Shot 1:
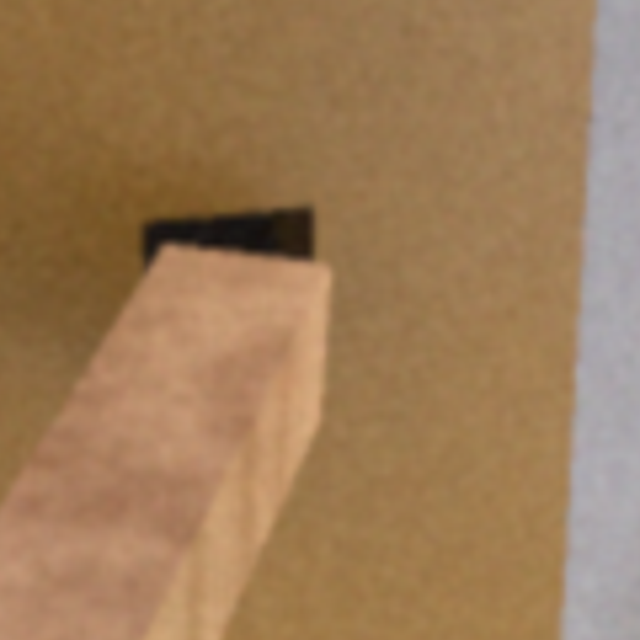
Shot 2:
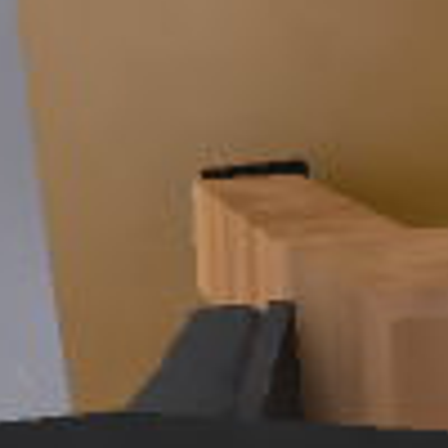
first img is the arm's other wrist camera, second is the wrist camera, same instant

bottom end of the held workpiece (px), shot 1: (244, 332)
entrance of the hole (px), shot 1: (230, 296)
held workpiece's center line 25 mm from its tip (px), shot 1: (120, 563)
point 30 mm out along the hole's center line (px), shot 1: (299, 564)
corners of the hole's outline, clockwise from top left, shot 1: (140, 221), (314, 205), (316, 367), (149, 382)
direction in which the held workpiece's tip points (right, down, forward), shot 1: [0.28, -0.60, 0.75]
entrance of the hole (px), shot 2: (259, 217)
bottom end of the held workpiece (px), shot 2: (247, 230)
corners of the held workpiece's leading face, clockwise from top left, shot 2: (192, 180), (297, 173), (301, 278), (197, 286)
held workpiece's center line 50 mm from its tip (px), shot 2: (394, 341)
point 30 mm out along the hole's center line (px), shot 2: (189, 287)
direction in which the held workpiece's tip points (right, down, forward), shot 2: [-0.35, -0.21, 0.91]
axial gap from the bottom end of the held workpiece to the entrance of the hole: 5.2 mm
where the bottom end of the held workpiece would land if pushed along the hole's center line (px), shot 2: (257, 220)
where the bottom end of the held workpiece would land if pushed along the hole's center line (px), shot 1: (233, 292)
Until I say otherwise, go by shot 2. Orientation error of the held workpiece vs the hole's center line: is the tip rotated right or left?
left
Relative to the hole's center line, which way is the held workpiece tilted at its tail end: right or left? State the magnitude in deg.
right, 19.2 degrees
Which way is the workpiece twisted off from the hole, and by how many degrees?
Clockwise, 4.6°
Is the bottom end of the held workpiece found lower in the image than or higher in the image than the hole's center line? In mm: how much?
lower, 0.2 mm
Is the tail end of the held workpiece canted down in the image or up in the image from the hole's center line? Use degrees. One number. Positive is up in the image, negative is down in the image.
1.7
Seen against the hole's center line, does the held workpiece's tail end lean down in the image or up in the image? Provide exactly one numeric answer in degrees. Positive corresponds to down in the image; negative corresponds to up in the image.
-1.7
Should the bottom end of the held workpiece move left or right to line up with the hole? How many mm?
right, 0.2 mm
